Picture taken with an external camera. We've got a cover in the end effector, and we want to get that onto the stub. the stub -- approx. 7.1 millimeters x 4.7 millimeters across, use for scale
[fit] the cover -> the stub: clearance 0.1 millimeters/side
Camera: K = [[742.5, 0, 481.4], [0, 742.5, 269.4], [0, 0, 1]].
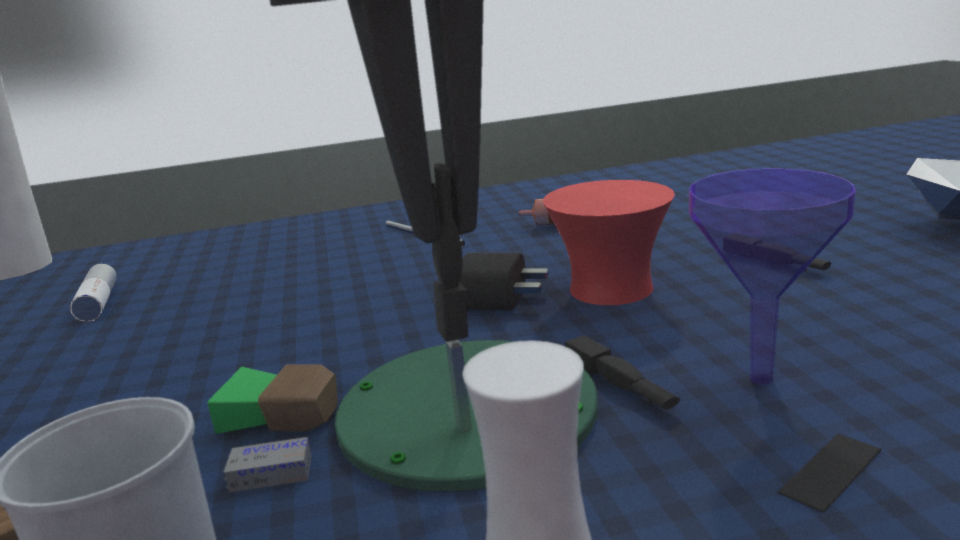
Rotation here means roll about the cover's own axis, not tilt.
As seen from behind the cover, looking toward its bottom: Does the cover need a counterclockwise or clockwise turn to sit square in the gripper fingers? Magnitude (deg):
Counterclockwise, 9°
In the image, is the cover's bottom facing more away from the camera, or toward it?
Away
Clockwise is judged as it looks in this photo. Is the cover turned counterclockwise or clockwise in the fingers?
Clockwise
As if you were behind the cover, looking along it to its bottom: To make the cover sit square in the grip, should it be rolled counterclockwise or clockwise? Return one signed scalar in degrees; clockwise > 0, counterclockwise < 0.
-9
